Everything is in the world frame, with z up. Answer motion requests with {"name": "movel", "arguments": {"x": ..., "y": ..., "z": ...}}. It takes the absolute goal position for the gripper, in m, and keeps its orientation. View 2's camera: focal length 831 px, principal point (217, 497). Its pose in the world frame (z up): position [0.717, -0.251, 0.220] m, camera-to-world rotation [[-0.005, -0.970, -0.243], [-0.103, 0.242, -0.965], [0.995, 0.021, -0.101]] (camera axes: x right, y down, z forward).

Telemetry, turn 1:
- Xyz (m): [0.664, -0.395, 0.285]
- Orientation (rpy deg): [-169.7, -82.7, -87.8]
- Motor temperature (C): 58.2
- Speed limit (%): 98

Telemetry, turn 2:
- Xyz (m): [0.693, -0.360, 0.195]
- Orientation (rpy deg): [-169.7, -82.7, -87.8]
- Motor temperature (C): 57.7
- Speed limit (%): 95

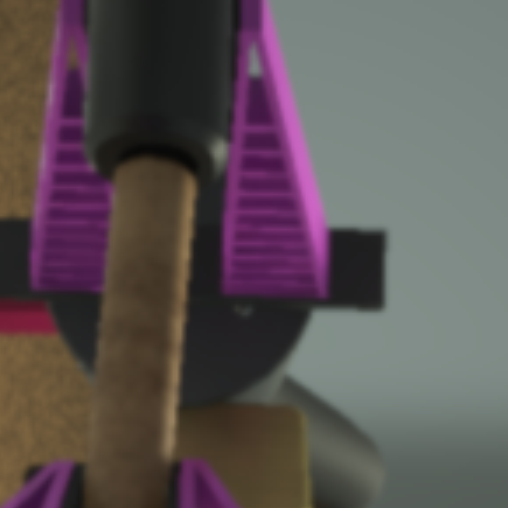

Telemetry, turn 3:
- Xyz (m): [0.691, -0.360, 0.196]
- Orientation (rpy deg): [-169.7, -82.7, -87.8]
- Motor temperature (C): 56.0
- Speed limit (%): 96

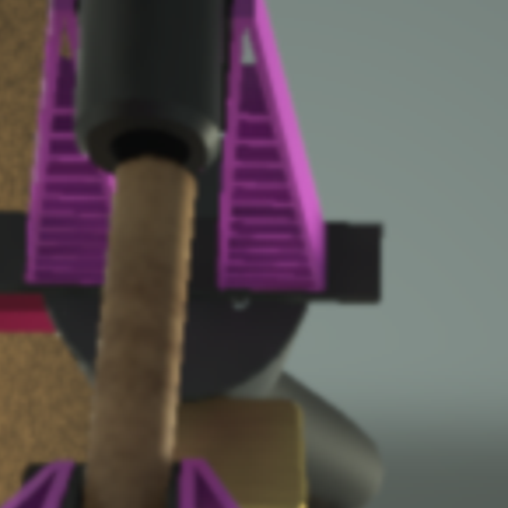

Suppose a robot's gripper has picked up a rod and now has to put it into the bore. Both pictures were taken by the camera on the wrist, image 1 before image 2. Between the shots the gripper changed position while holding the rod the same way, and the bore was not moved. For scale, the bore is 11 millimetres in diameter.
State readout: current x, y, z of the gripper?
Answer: [0.691, -0.360, 0.196]
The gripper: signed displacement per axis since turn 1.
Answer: [0.027, 0.035, -0.089]
